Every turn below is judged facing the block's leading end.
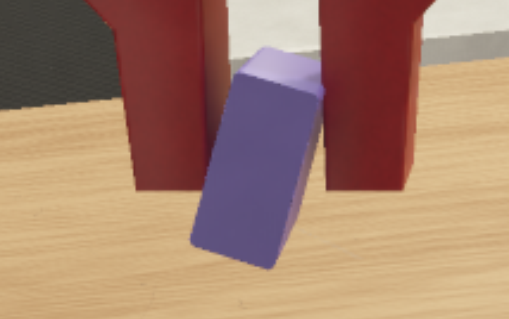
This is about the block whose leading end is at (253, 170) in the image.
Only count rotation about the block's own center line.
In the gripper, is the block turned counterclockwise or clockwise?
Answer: clockwise
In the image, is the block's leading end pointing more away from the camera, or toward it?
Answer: toward
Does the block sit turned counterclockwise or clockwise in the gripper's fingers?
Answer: clockwise
